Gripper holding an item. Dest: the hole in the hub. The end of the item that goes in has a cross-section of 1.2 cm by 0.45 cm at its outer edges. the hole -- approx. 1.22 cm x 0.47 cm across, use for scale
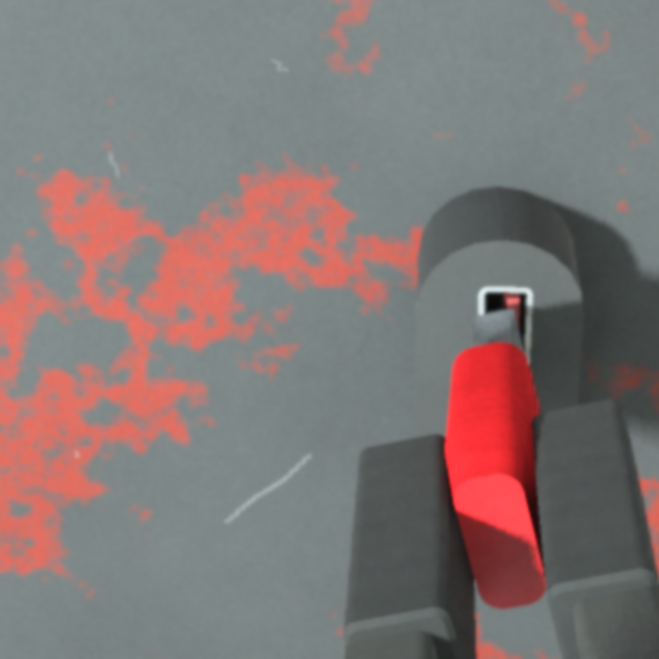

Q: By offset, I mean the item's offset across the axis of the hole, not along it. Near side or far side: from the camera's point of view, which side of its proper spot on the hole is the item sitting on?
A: Far side

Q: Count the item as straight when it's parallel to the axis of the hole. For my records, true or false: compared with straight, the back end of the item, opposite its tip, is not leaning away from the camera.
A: True

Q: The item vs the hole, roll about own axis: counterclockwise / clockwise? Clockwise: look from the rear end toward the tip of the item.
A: Counterclockwise

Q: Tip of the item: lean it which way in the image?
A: Left

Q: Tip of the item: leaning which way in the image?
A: Right

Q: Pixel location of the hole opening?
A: (504, 339)

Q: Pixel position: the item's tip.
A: (504, 360)

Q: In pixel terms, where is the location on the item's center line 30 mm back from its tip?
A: (501, 518)

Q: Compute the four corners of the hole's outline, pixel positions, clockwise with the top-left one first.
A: (484, 291), (527, 292), (523, 386), (481, 386)

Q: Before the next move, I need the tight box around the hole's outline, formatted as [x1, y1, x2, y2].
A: [481, 291, 527, 386]

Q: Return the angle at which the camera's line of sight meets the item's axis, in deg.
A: 28 degrees

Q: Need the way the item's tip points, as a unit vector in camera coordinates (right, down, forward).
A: [0.04, -0.34, 0.94]

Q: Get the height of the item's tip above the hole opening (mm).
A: 2.5 mm

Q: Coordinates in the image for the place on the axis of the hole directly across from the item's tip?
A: (504, 351)

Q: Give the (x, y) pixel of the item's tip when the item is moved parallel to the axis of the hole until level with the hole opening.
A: (504, 347)
